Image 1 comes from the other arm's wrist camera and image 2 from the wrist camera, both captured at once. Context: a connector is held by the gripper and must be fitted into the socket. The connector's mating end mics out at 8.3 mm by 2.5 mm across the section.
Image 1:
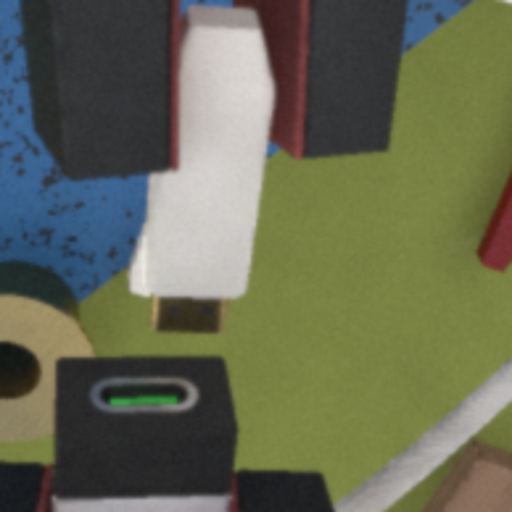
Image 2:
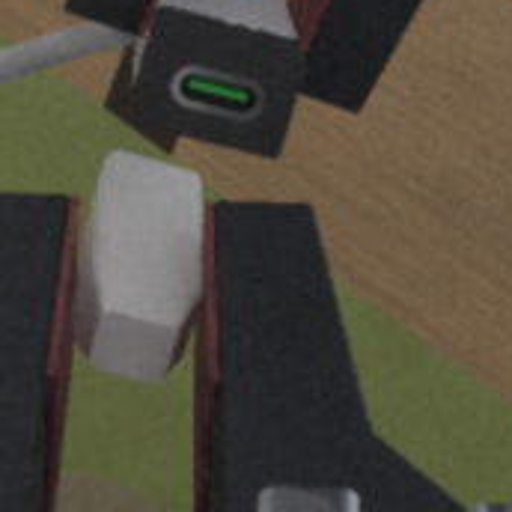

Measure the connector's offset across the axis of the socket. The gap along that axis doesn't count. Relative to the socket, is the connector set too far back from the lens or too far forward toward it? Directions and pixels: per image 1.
Too far back from the lens, 11 mm.

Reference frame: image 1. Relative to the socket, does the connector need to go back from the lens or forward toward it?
Forward toward the lens, 11 mm.

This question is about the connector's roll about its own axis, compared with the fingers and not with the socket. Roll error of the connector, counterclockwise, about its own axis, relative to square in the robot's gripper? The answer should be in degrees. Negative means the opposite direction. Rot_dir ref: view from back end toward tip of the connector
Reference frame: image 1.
-14

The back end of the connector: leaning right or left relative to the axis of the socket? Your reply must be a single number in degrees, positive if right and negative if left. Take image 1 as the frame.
+1
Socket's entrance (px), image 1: [144, 394]
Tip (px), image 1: [187, 327]
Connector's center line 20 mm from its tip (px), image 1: [205, 170]
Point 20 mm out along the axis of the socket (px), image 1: [155, 226]
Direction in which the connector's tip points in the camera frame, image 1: [-0.10, 0.88, 0.46]
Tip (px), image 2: [147, 168]
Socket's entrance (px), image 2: [218, 93]
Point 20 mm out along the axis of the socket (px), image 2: [226, 168]
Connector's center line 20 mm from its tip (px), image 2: [140, 252]
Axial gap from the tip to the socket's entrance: 0 mm
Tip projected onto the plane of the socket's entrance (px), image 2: [147, 167]
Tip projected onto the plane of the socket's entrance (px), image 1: [187, 328]

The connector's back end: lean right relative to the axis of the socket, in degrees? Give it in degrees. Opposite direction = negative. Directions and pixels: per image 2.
-1

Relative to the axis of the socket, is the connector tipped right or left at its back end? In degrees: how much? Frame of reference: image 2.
1° left
